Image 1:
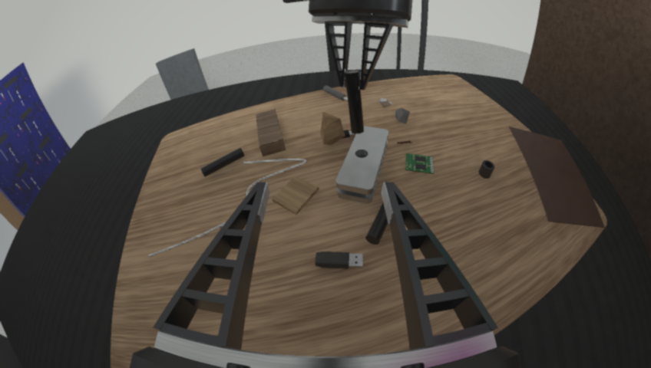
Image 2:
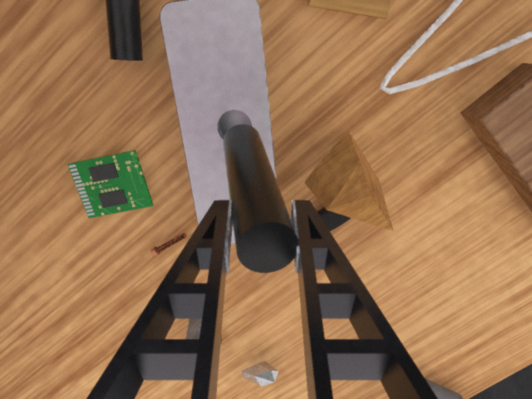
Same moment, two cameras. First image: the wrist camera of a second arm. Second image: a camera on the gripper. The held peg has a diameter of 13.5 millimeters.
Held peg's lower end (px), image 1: (357, 131)
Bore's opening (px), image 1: (361, 153)
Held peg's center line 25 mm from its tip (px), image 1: (355, 108)
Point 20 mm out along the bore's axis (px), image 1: (361, 139)
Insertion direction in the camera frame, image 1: [0.10, 0.67, 0.74]
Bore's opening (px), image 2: (234, 127)
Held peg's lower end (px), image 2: (242, 142)
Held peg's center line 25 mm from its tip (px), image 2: (249, 173)
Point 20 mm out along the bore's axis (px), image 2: (231, 137)
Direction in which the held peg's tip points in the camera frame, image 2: [-0.13, -0.50, 0.86]
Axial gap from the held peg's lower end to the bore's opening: 29.1 mm
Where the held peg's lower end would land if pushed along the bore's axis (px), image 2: (245, 127)
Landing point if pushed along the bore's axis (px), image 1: (357, 152)
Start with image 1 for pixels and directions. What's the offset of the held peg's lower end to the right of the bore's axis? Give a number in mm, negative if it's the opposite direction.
-4.2
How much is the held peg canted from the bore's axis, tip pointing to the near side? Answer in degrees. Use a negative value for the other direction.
11
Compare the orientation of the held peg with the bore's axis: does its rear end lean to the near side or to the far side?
Far side
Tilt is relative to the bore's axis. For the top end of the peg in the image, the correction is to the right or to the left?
right
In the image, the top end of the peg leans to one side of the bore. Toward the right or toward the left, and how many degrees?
Toward the left, 4°
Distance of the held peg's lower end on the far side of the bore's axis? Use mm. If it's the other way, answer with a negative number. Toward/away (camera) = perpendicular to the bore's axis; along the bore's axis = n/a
1.7
